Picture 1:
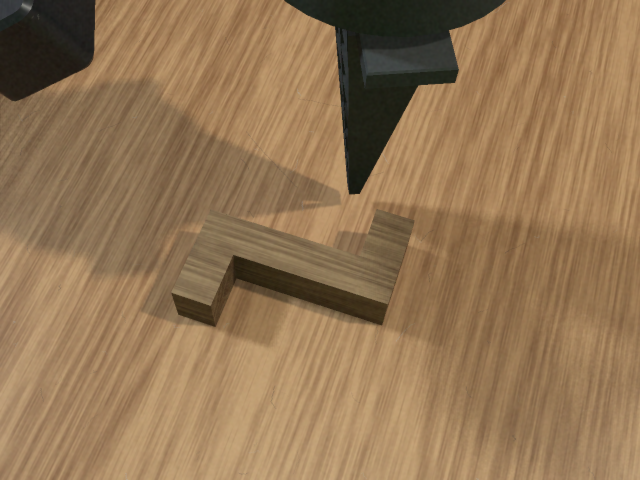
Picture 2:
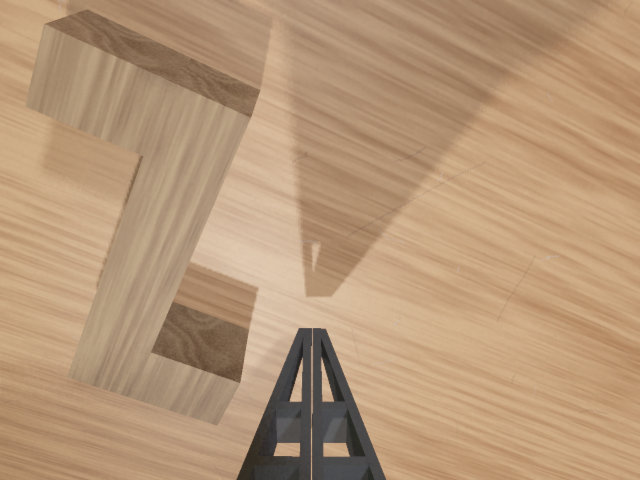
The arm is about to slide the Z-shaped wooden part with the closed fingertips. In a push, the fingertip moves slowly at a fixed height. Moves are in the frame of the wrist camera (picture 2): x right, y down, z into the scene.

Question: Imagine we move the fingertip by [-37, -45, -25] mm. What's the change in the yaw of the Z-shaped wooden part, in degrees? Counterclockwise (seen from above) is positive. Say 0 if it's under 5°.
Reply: 25

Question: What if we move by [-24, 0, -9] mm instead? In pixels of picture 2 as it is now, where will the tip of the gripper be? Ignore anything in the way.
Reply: [211, 341]

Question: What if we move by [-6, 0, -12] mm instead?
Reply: [284, 344]
